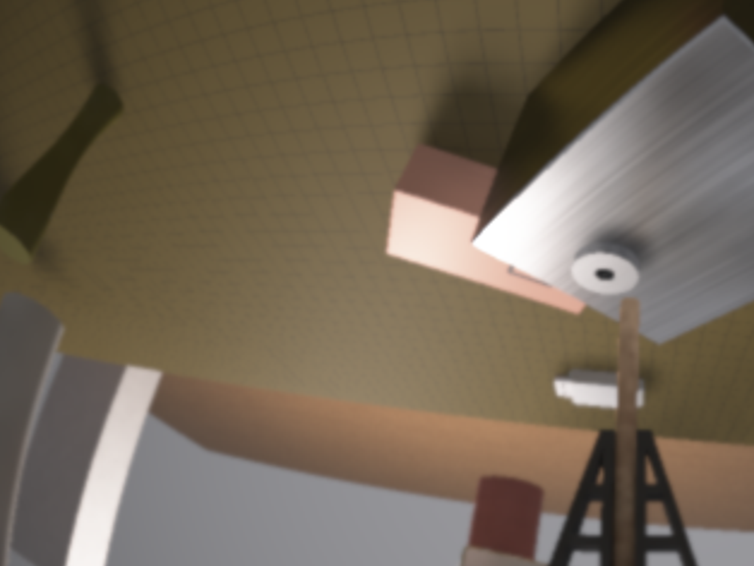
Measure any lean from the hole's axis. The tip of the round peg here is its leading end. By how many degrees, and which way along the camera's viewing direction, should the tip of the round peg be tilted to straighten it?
2° away from the camera
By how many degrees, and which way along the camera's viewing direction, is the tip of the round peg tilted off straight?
2° toward the camera
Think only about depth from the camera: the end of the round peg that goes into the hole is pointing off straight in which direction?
Toward the camera
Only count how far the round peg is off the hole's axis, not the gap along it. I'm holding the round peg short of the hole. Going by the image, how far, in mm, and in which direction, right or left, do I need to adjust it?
6.3 mm, left
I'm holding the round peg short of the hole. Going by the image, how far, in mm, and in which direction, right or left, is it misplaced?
6.3 mm, right
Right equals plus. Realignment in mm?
-6.3 mm
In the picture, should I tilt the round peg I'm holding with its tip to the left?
No
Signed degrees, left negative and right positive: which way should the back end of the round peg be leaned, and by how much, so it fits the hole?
-5°
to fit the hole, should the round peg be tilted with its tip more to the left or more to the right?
right
